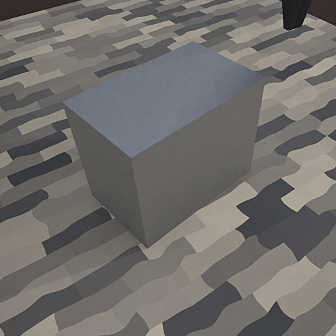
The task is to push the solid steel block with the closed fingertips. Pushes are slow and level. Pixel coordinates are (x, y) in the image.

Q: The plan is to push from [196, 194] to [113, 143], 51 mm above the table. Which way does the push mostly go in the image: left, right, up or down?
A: left

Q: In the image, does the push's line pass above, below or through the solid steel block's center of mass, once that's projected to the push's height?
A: Below it

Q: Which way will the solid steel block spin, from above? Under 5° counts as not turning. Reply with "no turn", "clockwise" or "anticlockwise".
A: clockwise
